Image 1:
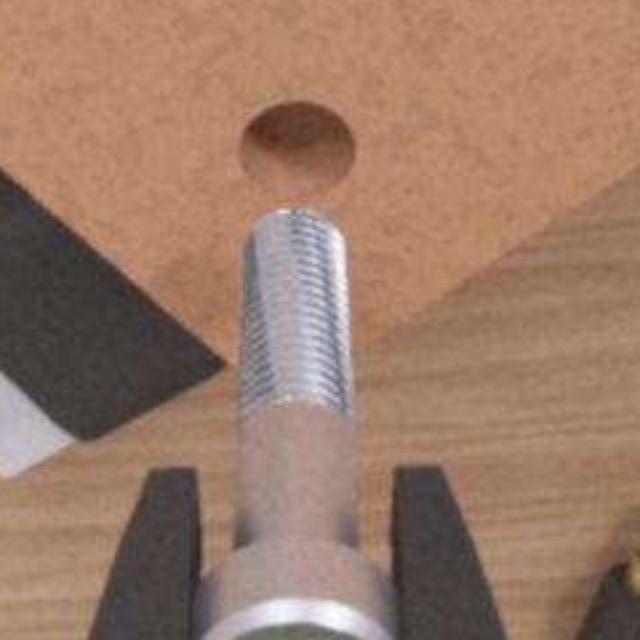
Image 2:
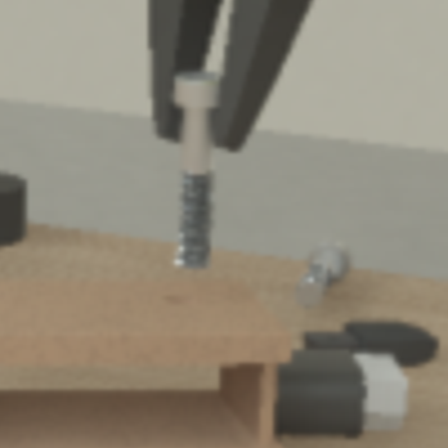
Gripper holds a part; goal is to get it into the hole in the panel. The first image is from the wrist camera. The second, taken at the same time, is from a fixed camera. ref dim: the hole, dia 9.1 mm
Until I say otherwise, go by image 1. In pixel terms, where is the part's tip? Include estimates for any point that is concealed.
(293, 250)
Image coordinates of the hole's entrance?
(297, 151)
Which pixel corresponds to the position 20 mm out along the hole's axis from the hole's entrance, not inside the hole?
(303, 312)
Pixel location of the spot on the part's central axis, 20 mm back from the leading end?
(295, 414)
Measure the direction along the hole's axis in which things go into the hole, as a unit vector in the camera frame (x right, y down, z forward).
[-0.01, -0.62, 0.79]
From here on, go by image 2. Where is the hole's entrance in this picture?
(182, 299)
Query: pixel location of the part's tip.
(193, 265)
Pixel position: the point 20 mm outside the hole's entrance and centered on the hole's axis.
(187, 215)
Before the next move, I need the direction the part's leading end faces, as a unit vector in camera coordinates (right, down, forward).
[-0.01, 0.95, 0.33]
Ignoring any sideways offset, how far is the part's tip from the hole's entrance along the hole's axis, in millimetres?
7.6 mm
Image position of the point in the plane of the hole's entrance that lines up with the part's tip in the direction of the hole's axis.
(192, 296)
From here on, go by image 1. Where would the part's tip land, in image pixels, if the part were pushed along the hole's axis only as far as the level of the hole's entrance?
(291, 192)
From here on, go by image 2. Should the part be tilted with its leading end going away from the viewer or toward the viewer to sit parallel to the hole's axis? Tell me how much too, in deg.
3 degrees toward
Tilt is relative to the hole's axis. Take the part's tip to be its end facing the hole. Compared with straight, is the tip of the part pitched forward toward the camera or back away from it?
The tip is pitched back away from the camera.
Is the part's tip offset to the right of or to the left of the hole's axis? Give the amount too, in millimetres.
2.2 mm right
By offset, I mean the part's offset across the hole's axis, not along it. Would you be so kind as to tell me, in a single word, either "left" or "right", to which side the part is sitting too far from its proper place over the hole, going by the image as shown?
right
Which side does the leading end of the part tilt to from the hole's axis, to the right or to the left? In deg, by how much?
1 degree right
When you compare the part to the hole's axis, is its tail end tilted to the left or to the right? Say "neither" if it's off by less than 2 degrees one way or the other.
neither
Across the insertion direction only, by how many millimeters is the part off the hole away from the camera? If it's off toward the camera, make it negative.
+3.3 mm
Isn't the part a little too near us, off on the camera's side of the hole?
No
